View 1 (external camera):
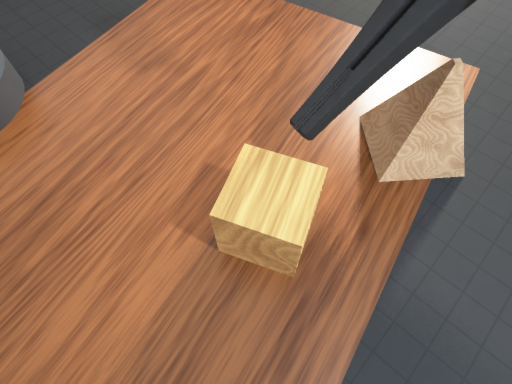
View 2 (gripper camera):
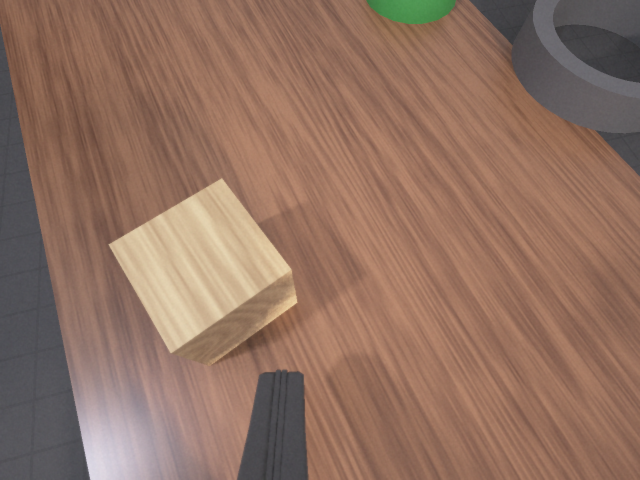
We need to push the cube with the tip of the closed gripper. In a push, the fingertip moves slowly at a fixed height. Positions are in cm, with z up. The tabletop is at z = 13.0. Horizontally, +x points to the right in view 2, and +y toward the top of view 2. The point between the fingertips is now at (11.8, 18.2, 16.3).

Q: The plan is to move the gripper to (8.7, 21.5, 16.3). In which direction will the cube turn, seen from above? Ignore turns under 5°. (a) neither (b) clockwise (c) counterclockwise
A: b

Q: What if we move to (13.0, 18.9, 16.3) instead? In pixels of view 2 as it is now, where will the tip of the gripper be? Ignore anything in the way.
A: (321, 359)

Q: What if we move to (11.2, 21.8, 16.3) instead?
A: (269, 273)
